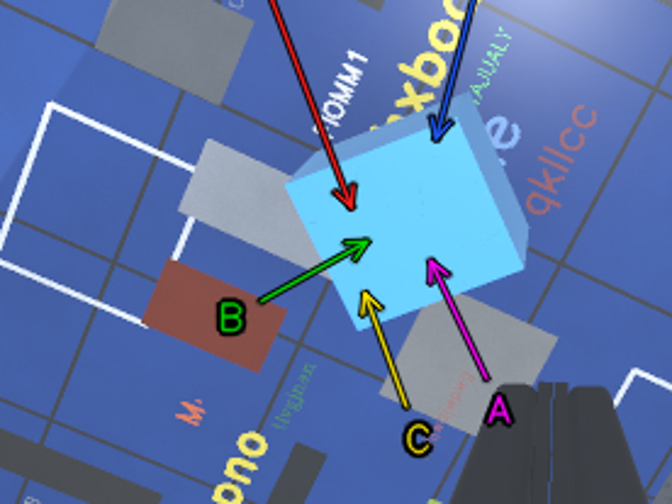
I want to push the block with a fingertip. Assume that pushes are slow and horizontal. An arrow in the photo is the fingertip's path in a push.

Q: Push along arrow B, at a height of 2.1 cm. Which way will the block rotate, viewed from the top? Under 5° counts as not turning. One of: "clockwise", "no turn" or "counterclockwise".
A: no turn
